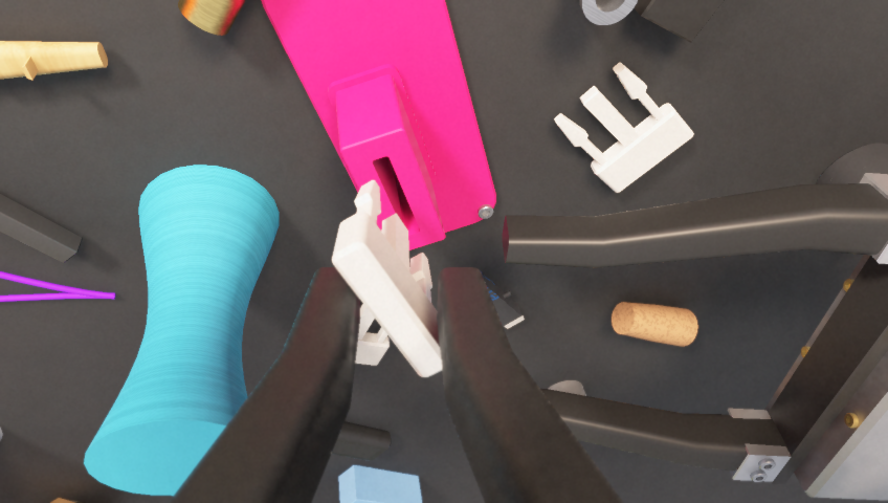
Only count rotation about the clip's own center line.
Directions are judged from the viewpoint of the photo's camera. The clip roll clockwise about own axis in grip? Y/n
No
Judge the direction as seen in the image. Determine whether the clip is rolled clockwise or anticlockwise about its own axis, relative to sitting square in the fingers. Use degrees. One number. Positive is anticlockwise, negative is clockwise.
32
